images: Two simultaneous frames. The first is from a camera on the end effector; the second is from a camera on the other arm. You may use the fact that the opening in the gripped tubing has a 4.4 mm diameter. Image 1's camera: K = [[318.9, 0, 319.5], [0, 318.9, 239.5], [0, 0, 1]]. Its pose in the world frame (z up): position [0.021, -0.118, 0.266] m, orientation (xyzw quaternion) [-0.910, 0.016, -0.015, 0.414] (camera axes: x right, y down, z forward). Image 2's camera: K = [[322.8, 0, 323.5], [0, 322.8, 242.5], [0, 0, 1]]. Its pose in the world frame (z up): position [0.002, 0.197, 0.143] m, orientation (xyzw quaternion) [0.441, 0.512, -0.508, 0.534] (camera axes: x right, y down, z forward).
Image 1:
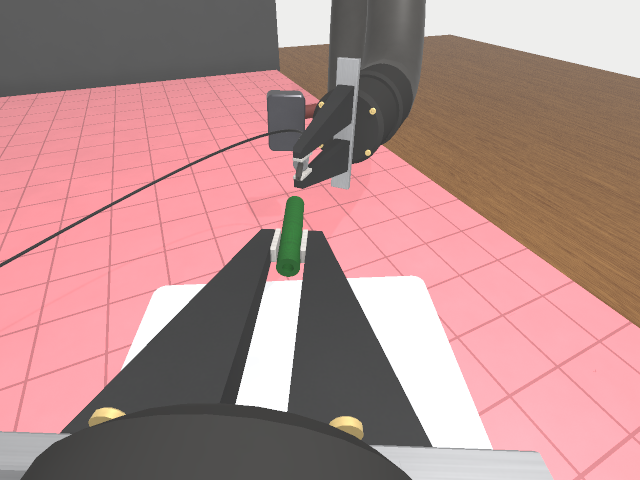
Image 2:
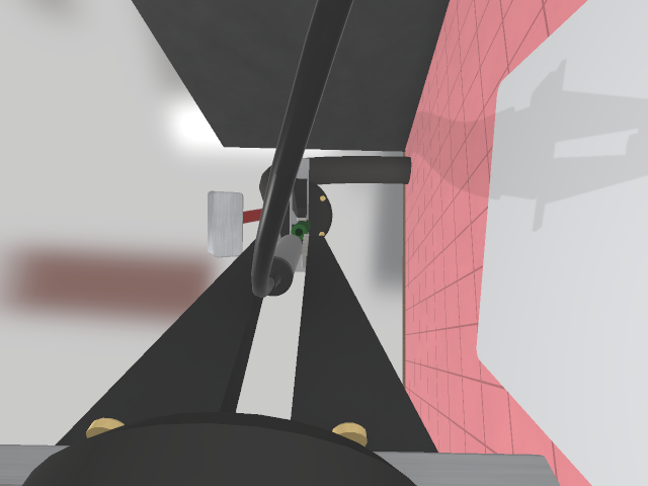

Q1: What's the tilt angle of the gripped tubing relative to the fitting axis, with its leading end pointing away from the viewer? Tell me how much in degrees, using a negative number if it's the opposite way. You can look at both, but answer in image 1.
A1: 0.0
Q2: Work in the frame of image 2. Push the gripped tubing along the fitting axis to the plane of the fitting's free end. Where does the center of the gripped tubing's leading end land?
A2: (294, 240)
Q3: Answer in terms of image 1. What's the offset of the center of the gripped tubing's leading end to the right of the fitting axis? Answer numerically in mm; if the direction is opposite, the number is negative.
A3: 1
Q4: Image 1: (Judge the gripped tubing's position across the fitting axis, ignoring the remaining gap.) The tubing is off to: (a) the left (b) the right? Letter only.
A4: b
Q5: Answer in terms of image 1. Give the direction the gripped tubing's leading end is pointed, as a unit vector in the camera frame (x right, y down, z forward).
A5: [-0.01, -0.59, 0.81]
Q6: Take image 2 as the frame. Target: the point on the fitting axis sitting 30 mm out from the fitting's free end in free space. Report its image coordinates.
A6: (299, 230)
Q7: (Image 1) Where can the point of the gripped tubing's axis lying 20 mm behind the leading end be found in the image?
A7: (292, 225)
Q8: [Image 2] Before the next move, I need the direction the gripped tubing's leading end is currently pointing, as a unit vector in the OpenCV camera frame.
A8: [0.00, 0.13, -0.99]
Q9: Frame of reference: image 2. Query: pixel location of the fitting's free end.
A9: (294, 238)
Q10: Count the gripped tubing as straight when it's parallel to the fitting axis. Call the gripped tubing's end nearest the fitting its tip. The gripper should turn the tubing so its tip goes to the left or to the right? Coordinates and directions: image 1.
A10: So the tip goes to the right.
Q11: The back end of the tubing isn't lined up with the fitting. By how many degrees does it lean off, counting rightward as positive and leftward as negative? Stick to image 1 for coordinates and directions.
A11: +1.7°
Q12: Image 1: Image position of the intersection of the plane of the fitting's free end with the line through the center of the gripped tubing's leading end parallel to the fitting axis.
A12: (299, 177)
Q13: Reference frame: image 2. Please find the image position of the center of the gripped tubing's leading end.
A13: (298, 232)
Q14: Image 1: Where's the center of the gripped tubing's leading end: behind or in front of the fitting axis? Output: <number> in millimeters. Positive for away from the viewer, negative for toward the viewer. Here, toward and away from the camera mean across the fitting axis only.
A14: -1
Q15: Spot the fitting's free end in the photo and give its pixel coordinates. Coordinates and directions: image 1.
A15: (297, 178)
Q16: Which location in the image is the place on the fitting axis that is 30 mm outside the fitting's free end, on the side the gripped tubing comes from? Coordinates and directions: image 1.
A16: (293, 203)
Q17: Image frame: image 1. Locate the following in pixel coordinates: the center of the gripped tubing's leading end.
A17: (295, 203)
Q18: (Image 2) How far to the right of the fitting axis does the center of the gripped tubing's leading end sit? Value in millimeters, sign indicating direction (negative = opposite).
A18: 0
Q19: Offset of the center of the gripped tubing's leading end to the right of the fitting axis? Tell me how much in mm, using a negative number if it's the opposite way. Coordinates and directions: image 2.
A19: 0
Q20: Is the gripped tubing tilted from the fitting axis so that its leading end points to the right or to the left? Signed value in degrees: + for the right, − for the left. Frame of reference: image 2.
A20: -0.3
